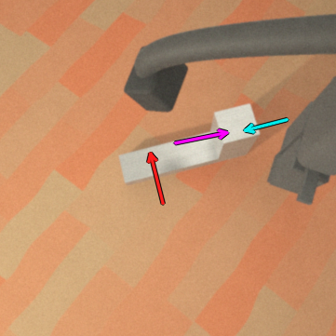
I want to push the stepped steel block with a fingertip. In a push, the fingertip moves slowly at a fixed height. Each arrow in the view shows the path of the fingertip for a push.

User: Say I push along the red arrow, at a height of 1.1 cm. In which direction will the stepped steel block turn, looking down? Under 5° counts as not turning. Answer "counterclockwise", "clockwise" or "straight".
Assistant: clockwise
